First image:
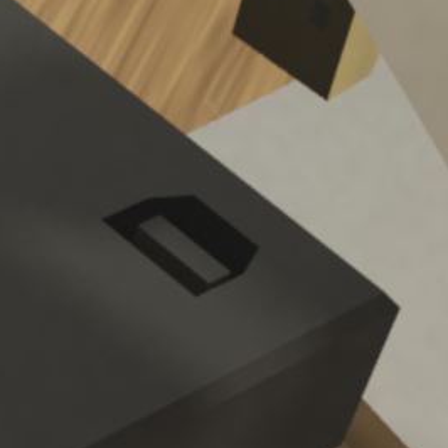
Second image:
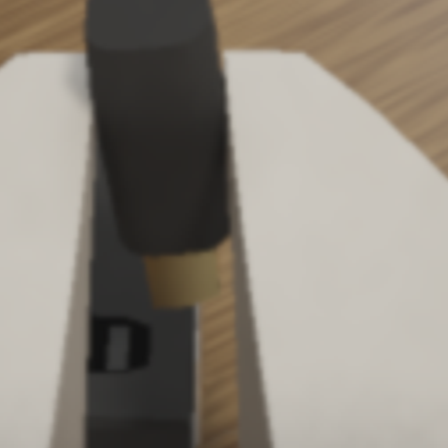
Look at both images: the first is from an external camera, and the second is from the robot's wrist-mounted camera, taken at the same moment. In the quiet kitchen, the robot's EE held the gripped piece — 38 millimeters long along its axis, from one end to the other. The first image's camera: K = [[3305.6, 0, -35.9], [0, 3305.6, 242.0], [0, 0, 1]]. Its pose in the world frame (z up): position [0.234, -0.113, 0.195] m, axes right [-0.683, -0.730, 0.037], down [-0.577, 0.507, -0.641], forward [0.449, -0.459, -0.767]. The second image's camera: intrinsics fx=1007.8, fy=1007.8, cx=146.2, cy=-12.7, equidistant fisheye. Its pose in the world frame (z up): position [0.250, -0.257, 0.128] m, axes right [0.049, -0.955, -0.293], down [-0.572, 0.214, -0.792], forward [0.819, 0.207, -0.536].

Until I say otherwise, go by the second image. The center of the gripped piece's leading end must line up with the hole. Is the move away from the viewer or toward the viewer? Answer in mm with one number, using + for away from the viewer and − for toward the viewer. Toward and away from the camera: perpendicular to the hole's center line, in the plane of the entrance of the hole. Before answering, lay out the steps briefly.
The second image: tip at (186, 279), hole at (118, 344)
The first image: tip at (313, 48), hole at (187, 239)
Let g be the gap along the axis, d the offset away from the second image's camera, and s the offset to the right in the second image
s ≈ 8.0 mm
In the second image it looks 6.8 mm out along the axis: 0.57 g + 0.82 d - 0.05 s = 6.8
In the first image it looks 14.1 mm out along the axis: 0.81 g + 0.26 d + 0.53 s = 14.1
Solving: g = 12.0 mm, d = 0.4 mm
Final answer: -0.4
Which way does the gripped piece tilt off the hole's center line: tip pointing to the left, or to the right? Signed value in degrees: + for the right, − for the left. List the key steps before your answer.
Tip at (186, 279)
30 mm back along its center line: (156, 72)
If it were straight, that would be at (191, 72)
The difference has a component of 35.3 px to the left
At about 10.98 px/mm, that's 35.3 / 10.98 = 3.2 mm
Its rear end leans asin(3.2 / 30) = 6° that way, so its tip points to the right
Final answer: 6
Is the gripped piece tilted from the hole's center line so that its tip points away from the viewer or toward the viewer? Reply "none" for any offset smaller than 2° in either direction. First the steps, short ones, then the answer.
If it were straight, the gripped piece would be seen about 38° from end-on
It's seen about 39° from end-on
Its rear end leans 39 - 38 = 1° away from the viewer, so its tip points toward the viewer
Final answer: none
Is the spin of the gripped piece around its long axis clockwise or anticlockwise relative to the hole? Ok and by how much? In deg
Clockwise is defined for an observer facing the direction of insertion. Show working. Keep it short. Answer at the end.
Across its tip, its midline runs from (153, 281) to (219, 276)
Matched to the hole, that would run from (153, 280) to (219, 277)
So it's rolled about 2° anticlockwise
Final answer: anticlockwise, 2°
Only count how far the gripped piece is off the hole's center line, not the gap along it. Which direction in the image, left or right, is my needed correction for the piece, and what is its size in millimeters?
Left, 8.0 mm
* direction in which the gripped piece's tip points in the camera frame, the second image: [0.12, 0.82, 0.56]
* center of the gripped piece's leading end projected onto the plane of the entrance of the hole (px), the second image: (184, 341)
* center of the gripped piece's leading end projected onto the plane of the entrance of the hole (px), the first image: (257, 195)
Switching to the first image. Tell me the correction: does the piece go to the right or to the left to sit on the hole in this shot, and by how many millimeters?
To the left, 3.2 millimeters
